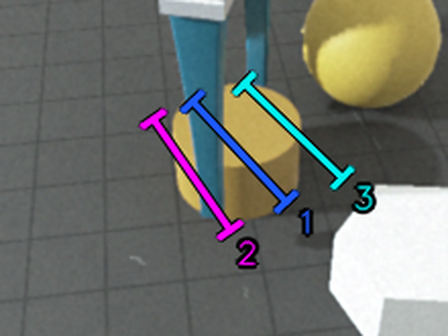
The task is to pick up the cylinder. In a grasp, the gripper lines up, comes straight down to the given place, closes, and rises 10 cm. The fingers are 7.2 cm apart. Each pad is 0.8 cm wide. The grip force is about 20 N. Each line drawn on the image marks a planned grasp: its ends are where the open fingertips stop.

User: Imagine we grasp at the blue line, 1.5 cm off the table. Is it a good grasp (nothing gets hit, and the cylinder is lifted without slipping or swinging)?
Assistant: Yes.
